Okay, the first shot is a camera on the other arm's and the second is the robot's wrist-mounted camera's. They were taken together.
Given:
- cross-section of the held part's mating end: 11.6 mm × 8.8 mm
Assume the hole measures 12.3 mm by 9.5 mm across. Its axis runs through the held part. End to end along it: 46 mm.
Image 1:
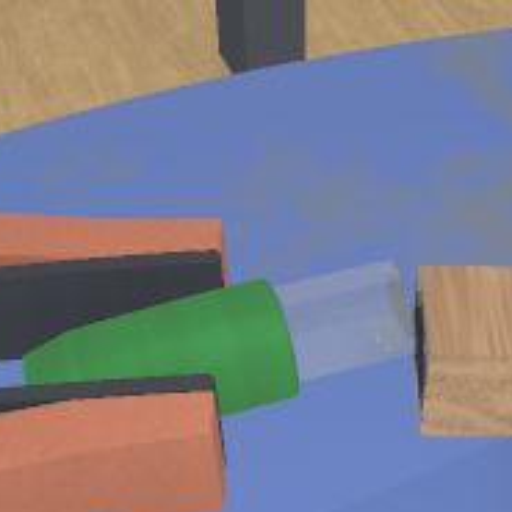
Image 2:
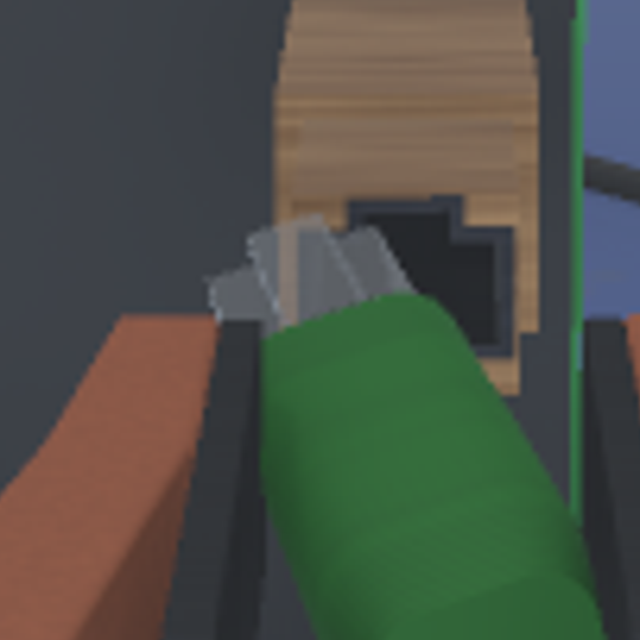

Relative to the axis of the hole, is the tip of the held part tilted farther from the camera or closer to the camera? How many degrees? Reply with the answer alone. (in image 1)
farther, 7.3°

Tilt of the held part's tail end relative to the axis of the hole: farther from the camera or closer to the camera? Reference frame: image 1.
closer

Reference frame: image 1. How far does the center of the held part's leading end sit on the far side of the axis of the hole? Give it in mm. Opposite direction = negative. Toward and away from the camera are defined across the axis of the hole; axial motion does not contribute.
4.3

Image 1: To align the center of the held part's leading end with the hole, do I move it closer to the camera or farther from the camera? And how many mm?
closer, 4.3 mm

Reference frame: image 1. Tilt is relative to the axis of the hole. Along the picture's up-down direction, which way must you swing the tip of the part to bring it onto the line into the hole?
Downward

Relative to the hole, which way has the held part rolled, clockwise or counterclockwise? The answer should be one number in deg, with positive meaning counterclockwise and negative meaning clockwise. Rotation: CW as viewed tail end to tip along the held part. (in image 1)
14.0
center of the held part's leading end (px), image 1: (400, 306)
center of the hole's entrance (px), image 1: (419, 350)
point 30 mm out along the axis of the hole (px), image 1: (168, 356)
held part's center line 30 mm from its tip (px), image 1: (163, 367)
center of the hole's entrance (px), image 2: (406, 294)
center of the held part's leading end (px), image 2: (302, 294)
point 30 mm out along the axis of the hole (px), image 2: (404, 492)
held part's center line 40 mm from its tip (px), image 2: (462, 618)
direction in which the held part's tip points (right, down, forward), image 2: [-0.26, -0.27, 0.93]
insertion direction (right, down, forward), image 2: [-0.01, -0.21, 0.98]
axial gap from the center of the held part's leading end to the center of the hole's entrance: 1.8 mm
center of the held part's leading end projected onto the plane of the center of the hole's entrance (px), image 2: (303, 284)
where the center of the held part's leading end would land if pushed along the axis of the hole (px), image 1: (415, 306)
